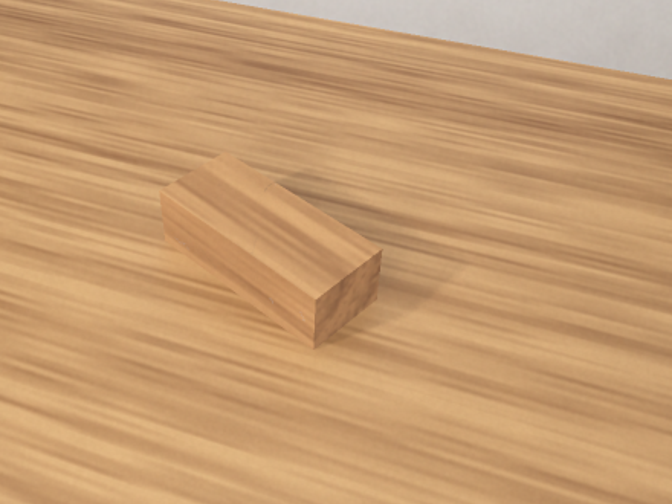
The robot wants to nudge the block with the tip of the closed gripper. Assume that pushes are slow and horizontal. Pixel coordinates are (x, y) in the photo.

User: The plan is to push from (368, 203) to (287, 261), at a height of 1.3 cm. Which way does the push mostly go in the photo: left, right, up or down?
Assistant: left

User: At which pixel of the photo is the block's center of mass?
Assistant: (266, 244)

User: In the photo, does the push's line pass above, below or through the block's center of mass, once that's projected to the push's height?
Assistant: Below it

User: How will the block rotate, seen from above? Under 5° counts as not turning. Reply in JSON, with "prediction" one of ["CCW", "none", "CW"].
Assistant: {"prediction": "CW"}
